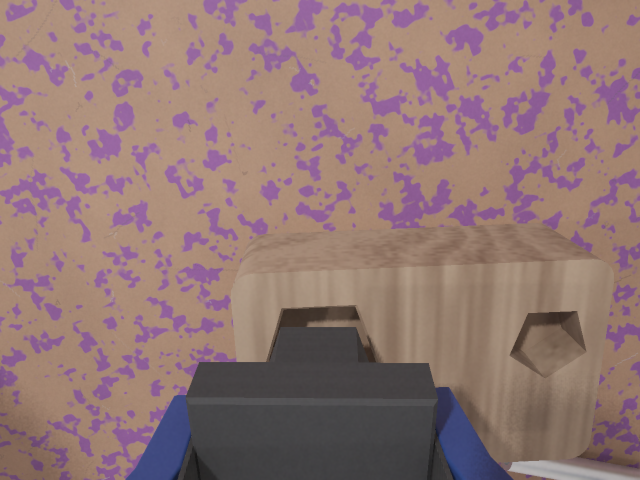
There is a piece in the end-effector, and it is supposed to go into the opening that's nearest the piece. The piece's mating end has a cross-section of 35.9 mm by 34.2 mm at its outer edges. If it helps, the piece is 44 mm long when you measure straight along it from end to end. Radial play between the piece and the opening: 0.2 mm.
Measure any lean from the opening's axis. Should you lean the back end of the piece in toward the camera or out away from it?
toward

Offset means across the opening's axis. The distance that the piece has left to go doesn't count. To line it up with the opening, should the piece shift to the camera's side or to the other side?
the camera's side

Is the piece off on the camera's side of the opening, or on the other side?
the other side

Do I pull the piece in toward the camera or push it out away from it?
Pull it in toward the camera, 1 mm.

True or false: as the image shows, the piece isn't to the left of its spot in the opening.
False

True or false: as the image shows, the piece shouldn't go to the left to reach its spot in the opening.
True

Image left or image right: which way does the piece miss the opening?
Image left

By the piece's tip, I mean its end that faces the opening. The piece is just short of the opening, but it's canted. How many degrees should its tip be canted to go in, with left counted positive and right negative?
+4°

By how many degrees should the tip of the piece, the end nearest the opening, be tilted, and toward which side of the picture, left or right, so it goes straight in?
4° to the left
